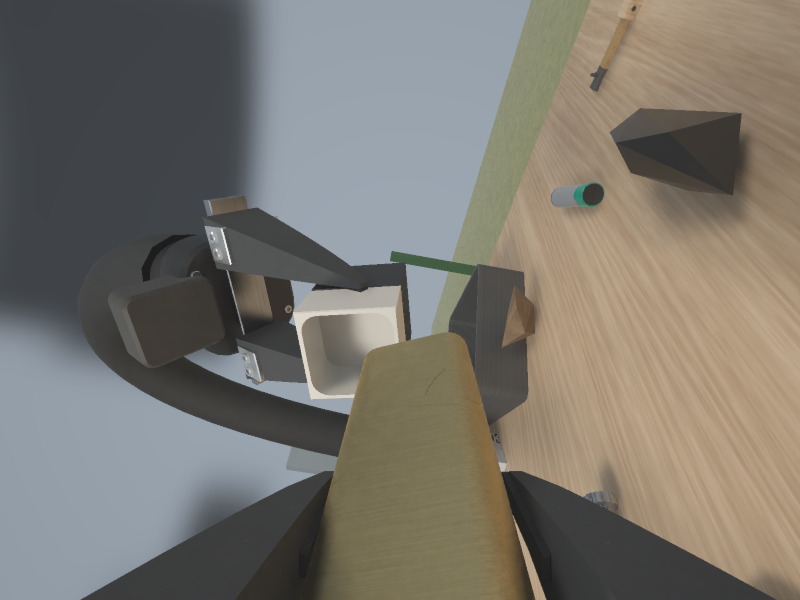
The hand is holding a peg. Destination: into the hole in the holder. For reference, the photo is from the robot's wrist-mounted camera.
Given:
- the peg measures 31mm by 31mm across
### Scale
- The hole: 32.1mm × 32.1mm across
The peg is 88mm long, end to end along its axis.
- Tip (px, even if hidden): (422,384)
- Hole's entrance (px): (351,356)
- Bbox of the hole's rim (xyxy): [298, 311, 400, 396]
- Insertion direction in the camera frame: [0.06, -0.38, 0.92]
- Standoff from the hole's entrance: 18.9 mm
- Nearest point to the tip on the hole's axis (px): (339,386)
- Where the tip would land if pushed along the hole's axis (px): (423,353)
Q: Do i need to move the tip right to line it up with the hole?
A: No
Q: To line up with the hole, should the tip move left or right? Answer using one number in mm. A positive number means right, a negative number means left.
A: -24.7
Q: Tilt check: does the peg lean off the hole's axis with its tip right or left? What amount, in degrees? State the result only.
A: 1° left
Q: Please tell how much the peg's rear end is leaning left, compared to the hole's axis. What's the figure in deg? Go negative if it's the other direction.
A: -1
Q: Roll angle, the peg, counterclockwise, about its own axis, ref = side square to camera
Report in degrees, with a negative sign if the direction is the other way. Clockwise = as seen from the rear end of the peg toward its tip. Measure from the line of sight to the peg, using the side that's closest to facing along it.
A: 13
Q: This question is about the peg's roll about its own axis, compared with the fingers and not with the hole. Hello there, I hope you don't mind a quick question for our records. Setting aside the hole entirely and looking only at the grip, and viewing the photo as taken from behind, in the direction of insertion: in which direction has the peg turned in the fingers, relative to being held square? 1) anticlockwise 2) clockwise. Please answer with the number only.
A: 1
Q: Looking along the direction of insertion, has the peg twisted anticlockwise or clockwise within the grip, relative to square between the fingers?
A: anticlockwise
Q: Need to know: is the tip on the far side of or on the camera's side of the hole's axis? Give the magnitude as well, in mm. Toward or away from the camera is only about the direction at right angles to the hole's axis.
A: 6.7 mm to the camera's side
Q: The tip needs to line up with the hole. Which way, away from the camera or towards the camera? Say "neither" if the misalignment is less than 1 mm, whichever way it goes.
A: Away
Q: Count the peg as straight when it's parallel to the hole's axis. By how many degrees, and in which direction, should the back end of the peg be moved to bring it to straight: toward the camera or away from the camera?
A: 2°, away from the camera
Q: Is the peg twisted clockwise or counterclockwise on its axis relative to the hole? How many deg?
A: 10° counterclockwise
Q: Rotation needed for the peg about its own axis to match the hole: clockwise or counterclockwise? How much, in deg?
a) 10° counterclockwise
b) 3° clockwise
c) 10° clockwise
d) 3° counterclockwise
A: c
